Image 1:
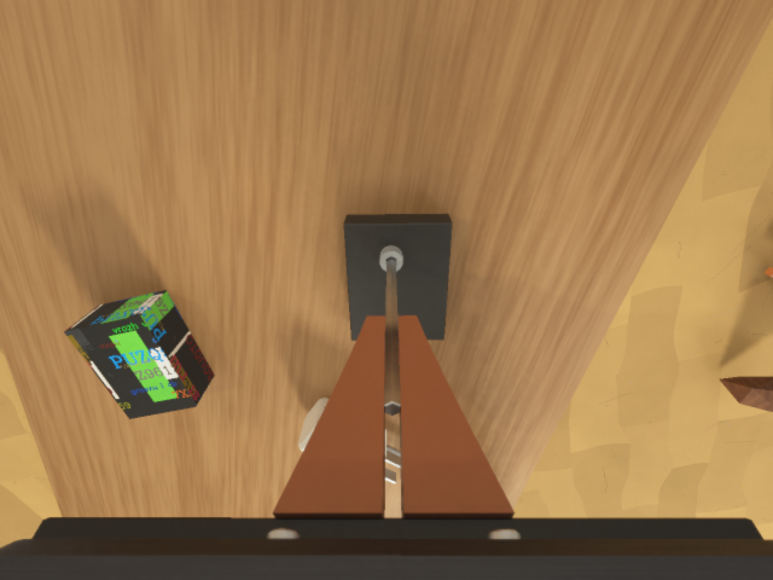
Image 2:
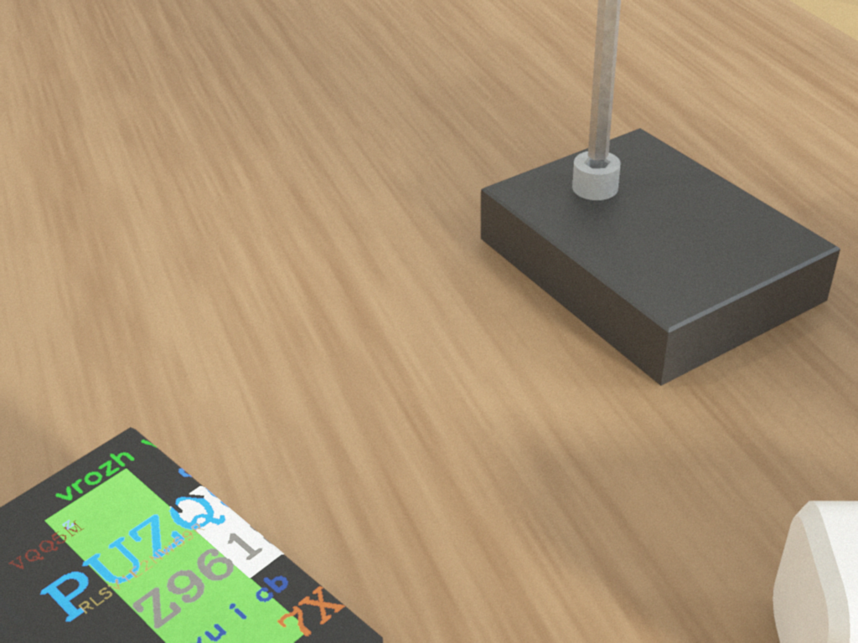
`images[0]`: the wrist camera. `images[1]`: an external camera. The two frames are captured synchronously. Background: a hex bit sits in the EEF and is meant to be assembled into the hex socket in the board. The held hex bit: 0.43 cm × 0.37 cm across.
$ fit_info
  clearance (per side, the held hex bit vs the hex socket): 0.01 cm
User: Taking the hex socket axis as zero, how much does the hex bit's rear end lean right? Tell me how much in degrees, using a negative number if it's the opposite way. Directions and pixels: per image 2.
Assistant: -0.4

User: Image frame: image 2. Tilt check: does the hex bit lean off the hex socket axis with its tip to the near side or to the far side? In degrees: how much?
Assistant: 0.4° to the near side
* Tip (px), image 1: [391, 263]
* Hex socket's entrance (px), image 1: [391, 261]
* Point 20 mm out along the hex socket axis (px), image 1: [391, 284]
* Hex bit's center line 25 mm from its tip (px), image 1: [391, 292]
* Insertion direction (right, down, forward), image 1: [0.01, -0.47, 0.88]
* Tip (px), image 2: [598, 156]
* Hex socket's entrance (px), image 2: [597, 162]
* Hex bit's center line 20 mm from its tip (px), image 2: [604, 66]
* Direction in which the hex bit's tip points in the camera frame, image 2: [0.03, 0.78, 0.63]
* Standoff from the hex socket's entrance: 1.5 mm
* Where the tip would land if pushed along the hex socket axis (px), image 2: [597, 162]
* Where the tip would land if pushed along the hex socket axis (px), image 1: [391, 262]
